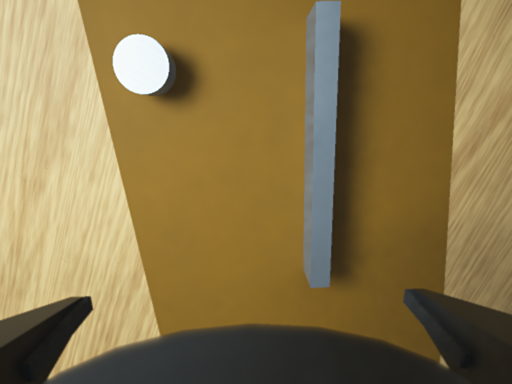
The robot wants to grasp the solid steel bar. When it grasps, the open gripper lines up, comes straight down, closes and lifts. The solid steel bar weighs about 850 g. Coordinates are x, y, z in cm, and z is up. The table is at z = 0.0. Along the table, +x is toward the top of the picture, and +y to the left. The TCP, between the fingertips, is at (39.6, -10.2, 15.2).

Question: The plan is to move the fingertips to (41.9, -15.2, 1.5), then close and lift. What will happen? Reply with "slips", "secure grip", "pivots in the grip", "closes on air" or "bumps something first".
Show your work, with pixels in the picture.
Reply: Open fingertips: (241, 168) and (376, 167)
Their height above the table: 1.5 cm
Way in: clear.
The fingers overlap it by 1.7 cm from their tips.
Width at the pads: 1.5 cm
Once gripped, the pads press on it head-on.
Weight: about 850 g
Center of mass: (318, 159), 0.7 cm horizontally from the middle of where it's gripped
The pads can hold that.
Answer: secure grip
